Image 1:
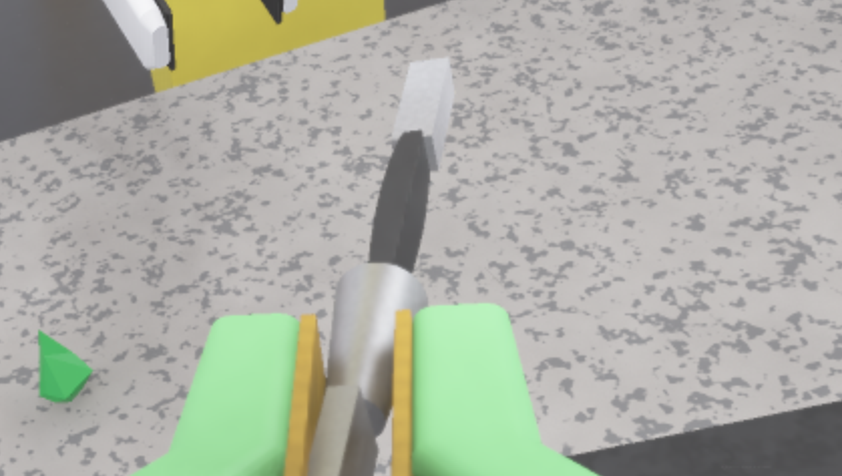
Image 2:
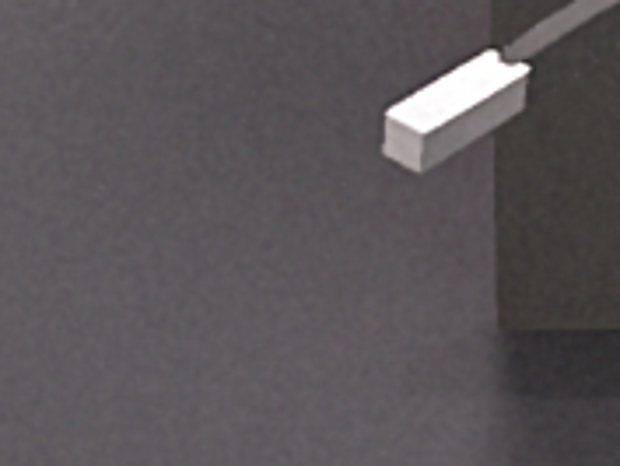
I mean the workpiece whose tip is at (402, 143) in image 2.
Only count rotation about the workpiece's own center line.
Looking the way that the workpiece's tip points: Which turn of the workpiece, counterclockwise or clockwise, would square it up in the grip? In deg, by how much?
Clockwise, 8°
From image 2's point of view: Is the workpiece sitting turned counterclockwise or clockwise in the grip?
Clockwise
